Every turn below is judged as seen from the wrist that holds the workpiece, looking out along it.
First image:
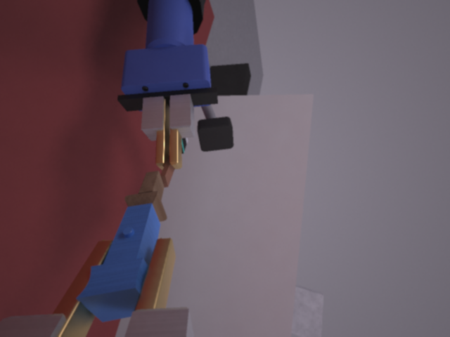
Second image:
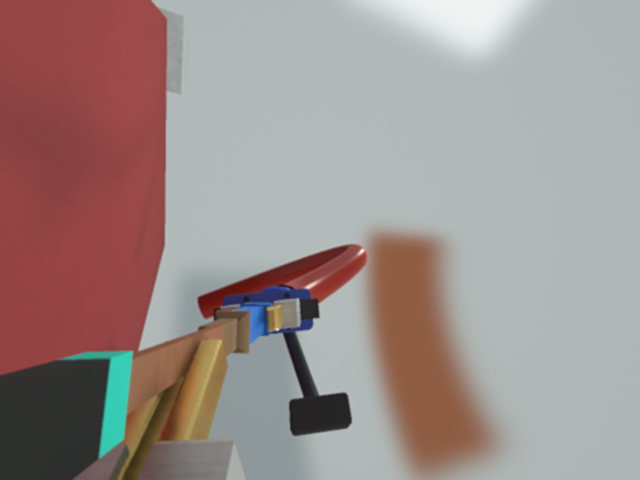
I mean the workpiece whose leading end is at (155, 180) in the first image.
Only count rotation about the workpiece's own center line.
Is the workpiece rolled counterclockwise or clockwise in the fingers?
Counterclockwise
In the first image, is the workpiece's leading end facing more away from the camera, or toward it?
Away
